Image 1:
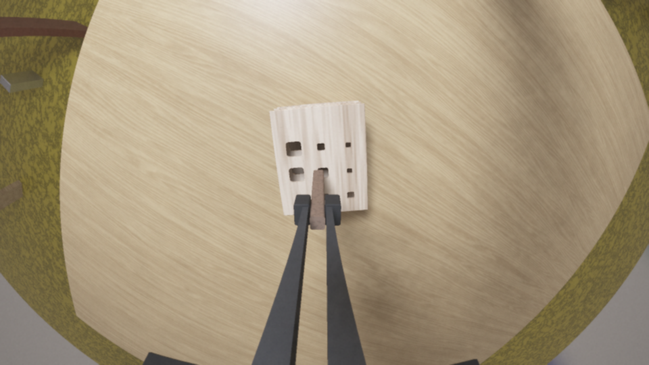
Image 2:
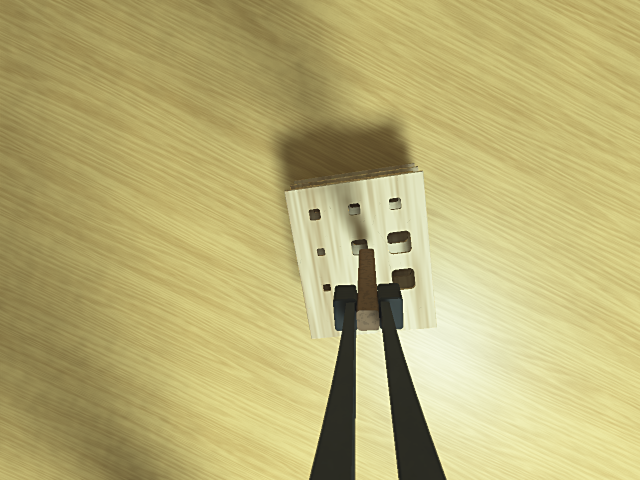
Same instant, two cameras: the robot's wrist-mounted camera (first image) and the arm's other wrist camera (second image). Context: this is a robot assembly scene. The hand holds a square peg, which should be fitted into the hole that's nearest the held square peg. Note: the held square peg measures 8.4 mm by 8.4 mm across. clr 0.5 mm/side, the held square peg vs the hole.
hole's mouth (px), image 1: (323, 172)
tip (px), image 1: (318, 174)
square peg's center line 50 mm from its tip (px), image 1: (317, 201)
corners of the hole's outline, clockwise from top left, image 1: (317, 168), (328, 167), (329, 177), (318, 178)
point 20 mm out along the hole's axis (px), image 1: (323, 181)
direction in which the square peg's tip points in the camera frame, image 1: [-0.01, -0.37, 0.93]
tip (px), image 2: (366, 256)
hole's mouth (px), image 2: (359, 247)
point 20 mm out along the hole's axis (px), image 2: (359, 258)
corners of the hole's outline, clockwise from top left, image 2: (350, 240), (366, 238), (368, 254), (352, 256)
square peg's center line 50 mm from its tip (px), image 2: (367, 291)
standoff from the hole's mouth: 10.3 mm
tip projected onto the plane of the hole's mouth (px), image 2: (366, 250)
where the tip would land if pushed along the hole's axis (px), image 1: (318, 170)

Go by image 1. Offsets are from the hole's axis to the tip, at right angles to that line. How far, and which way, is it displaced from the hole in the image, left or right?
3.9 mm left

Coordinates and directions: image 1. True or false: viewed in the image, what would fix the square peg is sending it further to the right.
True

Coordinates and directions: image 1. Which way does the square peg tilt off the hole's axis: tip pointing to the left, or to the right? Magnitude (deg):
left, 1°

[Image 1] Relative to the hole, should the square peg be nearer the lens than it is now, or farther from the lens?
Farther

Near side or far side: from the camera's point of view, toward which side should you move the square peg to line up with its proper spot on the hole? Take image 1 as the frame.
Far side
